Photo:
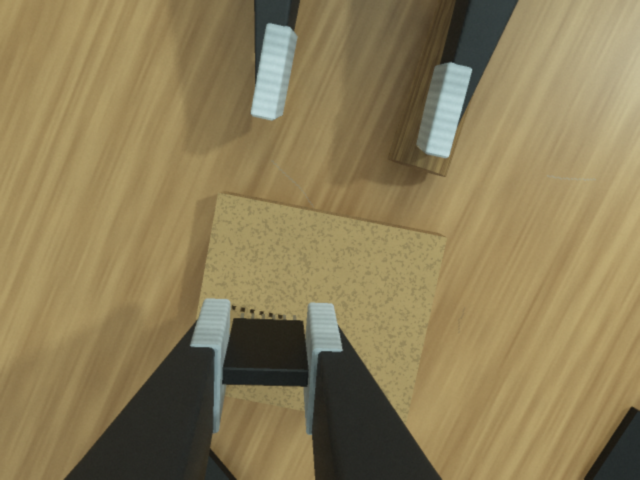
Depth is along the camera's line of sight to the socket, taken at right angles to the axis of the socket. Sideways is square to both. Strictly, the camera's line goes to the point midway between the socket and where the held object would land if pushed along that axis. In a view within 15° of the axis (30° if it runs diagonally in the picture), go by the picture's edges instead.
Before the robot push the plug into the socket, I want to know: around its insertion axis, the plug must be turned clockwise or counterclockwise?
Clockwise
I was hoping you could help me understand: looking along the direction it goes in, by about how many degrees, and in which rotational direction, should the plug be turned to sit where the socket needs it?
7° clockwise
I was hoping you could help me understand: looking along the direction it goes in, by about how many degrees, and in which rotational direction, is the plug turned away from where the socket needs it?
7° counterclockwise
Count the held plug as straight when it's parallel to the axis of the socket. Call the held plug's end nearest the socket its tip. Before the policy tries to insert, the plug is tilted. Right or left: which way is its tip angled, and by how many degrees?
Left, 7 degrees
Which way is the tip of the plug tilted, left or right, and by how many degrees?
Left, 7 degrees
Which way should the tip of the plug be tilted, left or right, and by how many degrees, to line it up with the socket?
Right, 7 degrees
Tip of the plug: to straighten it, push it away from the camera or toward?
Away
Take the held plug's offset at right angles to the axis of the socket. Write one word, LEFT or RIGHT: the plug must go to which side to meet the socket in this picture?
LEFT
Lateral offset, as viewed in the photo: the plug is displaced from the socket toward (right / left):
Right
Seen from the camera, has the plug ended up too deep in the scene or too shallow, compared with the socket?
Too shallow
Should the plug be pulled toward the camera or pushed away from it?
pushed
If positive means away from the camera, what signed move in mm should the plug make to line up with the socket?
+4.0 mm
